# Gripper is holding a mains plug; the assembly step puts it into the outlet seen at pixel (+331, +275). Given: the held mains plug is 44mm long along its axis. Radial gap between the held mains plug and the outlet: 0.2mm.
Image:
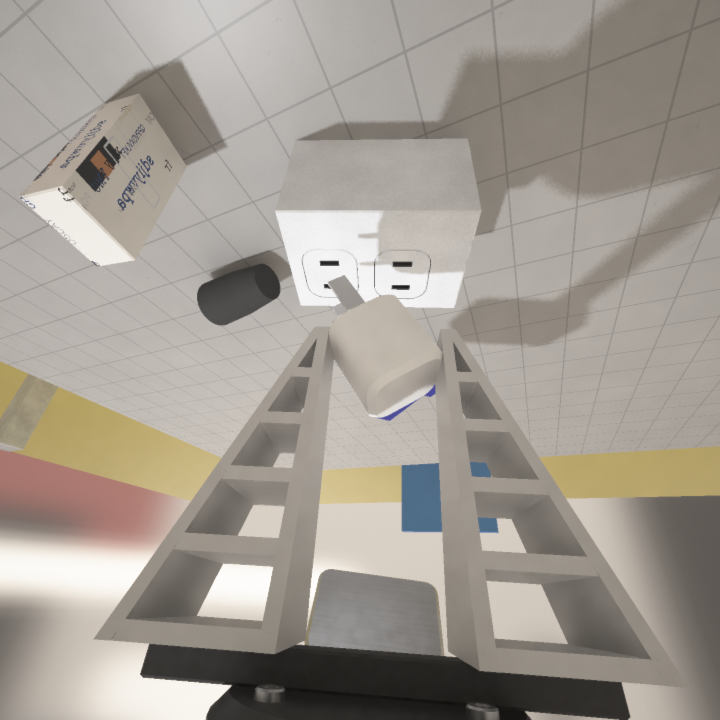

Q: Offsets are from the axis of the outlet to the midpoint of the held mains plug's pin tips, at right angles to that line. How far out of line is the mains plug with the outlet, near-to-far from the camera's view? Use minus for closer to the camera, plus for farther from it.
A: -11.1 mm
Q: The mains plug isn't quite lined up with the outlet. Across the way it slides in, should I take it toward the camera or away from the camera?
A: away
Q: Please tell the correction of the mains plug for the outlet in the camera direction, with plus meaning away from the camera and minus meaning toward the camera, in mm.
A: +11.1 mm
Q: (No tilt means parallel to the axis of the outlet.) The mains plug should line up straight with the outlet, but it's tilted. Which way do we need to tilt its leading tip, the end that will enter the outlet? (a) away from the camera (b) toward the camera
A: b
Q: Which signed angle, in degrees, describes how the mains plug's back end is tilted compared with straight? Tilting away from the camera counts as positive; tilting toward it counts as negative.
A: -7°
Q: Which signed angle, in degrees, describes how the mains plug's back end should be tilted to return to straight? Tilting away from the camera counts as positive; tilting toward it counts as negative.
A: +7°
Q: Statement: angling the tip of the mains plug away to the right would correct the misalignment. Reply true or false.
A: true
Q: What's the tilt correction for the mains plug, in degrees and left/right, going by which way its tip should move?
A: 32° right
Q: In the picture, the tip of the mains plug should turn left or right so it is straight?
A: right
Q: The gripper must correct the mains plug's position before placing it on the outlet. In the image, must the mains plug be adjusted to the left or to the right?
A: To the left
